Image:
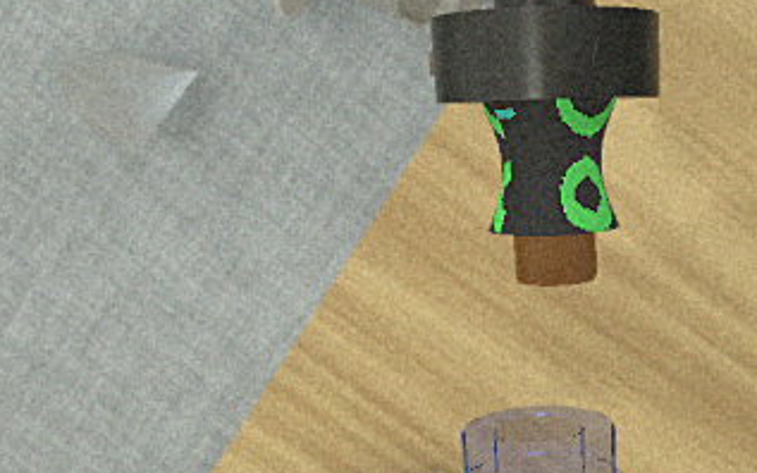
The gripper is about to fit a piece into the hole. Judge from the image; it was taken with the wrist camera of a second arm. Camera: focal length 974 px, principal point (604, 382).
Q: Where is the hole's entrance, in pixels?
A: (538, 426)
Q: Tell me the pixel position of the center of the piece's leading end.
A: (556, 279)
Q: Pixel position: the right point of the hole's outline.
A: (582, 424)
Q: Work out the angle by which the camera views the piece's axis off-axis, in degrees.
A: 81°
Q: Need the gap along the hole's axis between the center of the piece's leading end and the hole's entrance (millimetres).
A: 20.4 mm
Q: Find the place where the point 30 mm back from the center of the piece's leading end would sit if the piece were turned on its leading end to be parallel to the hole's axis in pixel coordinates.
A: (547, 40)
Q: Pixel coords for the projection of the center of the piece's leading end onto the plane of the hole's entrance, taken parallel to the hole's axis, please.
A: (562, 425)
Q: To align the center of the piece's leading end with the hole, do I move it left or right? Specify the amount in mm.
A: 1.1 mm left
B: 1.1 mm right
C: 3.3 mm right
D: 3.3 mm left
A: D
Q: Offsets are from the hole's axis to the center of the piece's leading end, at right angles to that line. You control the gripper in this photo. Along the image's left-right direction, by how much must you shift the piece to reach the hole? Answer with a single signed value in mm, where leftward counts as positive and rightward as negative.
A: +3.3 mm
